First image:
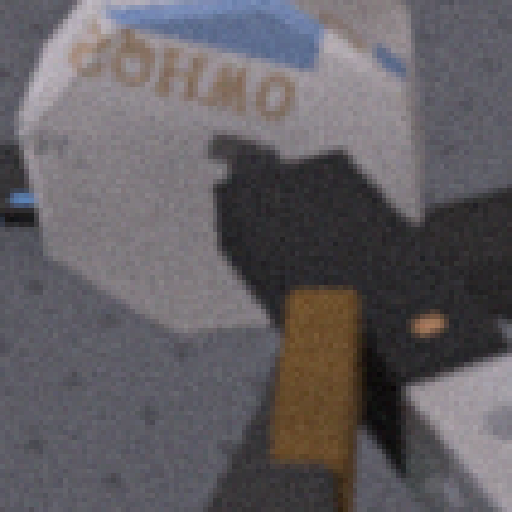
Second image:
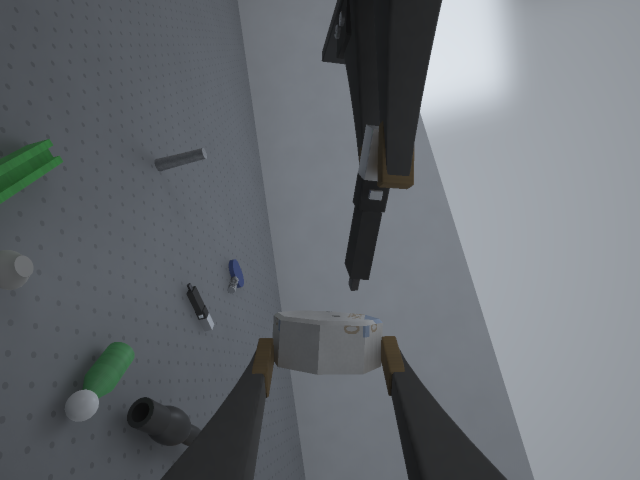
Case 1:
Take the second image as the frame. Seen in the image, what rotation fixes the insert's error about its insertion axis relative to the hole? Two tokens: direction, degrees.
clockwise 16.4
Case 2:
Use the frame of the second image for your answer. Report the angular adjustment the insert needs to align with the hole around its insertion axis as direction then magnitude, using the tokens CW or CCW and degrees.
CW 16.4
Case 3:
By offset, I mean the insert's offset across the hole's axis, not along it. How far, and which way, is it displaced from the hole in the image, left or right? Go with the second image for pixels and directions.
5.5 mm right
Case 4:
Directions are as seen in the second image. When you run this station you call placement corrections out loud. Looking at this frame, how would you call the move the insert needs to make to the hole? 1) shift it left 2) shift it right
1
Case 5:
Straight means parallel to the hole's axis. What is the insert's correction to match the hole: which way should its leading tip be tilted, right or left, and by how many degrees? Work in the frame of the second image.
Right, 6.7 degrees
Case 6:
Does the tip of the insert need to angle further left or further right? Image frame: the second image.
Further right
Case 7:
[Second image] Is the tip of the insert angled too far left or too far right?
Too far left
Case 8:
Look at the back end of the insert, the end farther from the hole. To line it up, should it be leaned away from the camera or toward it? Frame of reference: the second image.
Away
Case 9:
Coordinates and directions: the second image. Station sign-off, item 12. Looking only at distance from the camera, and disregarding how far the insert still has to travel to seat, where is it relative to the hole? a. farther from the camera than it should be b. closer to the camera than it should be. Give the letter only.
b
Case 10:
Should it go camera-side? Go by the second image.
No.
